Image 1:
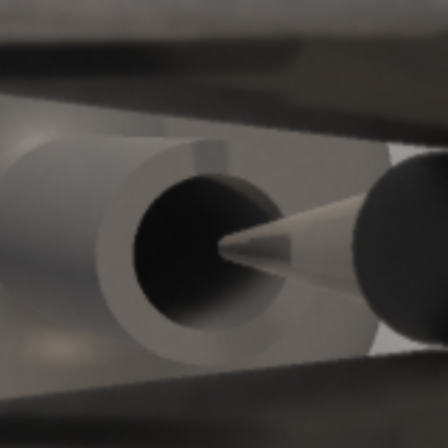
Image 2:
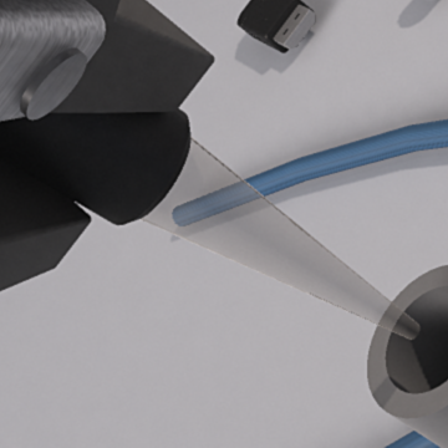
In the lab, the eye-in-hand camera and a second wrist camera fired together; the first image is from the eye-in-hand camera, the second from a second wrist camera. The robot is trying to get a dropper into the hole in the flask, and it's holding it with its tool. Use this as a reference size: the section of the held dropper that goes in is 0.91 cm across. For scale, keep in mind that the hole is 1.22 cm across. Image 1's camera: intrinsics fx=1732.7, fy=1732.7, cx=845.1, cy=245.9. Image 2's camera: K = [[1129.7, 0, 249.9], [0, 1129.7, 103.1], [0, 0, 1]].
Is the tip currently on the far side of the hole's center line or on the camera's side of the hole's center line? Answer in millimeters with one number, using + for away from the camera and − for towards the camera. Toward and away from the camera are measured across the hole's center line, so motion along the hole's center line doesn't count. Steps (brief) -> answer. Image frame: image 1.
Image 1: tip at (229, 247), hole at (214, 252)
Image 2: tip at (413, 331), hole at (430, 338)
Let g be the gap along the axis, d the offset away from image 1's camera, and s the offset downward in image 1
s ≈ -0.6 mm
In image 1 it looks 1.0 mm out along the axis: 0.33 g + 0.94 d + 0.01 s = 1.0
In image 2 it looks 1.8 mm out along the axis: 0.76 g + 0.6 d - 0.25 s = 1.8
Solving: g = 1.8 mm, d = 0.4 mm
Answer: 0.4
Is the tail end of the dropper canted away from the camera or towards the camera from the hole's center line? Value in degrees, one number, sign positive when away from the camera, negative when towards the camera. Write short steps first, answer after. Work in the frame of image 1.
Tip at (229, 247)
30 mm back along its center line: (410, 248)
If it were straight, that would be at (396, 276)
The difference has a component of 9.5 px away from the camera
At about 14.85 px/mm, that's 9.5 / 14.85 = 0.6 mm
Its tail end leans asin(0.6 / 30) = 1° that way, so its tip points towards the camera
Answer: 1
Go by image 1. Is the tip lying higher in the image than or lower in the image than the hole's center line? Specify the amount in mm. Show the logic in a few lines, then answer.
Tip at (229, 247), hole at (214, 252)
Gap along the axis ≈ 1.8 mm
Pushed straight in, it lands at (221, 246)
Its miss has a component of 7.6 px up in the image
Scale that way ≈ 13.01 px/mm
Offset = 7.6 / 13.01 = 0.6 mm
Answer: higher, 0.6 mm
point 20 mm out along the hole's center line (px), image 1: (315, 271)
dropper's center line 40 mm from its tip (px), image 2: (97, 135)
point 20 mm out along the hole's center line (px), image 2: (295, 243)
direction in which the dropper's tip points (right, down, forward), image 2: [0.76, 0.51, 0.40]
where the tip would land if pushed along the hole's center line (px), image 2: (425, 339)
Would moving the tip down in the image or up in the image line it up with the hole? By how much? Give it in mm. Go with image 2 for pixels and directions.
up, 0.4 mm
